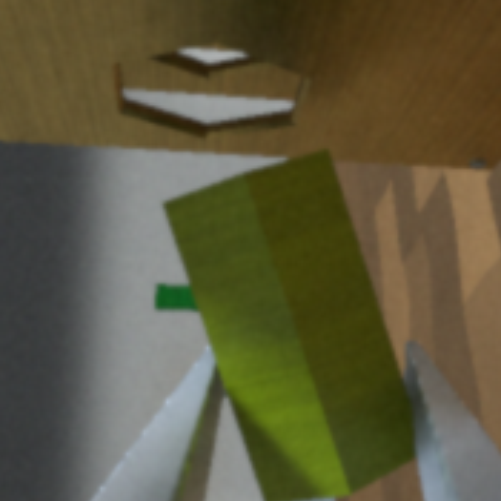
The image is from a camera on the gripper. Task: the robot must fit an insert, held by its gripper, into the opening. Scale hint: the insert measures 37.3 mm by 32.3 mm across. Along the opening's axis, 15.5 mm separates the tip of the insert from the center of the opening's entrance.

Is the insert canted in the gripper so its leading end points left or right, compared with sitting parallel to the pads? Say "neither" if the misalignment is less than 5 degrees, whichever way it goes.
Left
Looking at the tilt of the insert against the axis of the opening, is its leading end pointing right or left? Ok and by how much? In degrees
20.0 degrees left
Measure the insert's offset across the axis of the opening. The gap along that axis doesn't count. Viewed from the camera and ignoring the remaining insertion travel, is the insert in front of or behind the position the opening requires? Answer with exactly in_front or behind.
behind
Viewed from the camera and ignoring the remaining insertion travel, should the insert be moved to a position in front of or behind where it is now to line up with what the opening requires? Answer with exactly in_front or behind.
in_front
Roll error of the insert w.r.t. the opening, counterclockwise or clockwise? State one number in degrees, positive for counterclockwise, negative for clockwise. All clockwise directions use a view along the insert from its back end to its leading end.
9.3
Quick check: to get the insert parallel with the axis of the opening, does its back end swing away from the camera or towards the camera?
Towards
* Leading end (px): (246, 178)
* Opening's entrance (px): (210, 97)
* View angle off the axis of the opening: 64.5 degrees
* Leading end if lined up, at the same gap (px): (208, 171)
